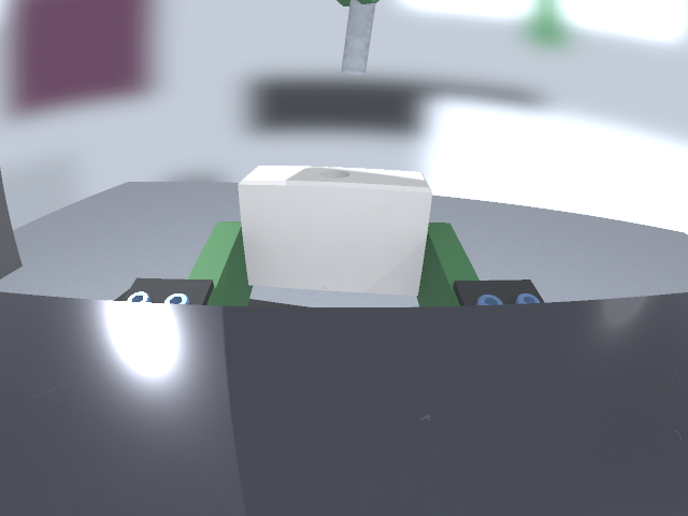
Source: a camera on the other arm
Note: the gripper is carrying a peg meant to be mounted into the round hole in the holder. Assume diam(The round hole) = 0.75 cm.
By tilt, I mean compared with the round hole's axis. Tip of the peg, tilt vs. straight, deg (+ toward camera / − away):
-6.1°
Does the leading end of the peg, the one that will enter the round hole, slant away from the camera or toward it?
away
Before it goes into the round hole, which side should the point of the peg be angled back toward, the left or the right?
It should be angled back toward the right.
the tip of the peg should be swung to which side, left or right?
right
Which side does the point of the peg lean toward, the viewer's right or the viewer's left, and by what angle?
The viewer's left, 5.4°
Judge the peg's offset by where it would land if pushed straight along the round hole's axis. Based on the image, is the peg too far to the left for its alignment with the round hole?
No
